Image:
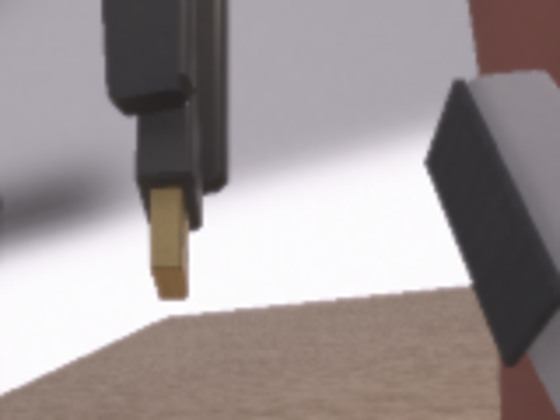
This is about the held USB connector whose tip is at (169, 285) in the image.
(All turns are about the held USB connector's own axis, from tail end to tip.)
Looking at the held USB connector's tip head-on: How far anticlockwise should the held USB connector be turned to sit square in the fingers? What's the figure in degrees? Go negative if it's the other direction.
9
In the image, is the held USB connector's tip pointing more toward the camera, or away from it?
toward
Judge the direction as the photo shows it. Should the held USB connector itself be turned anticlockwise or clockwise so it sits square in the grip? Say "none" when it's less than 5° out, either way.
anticlockwise
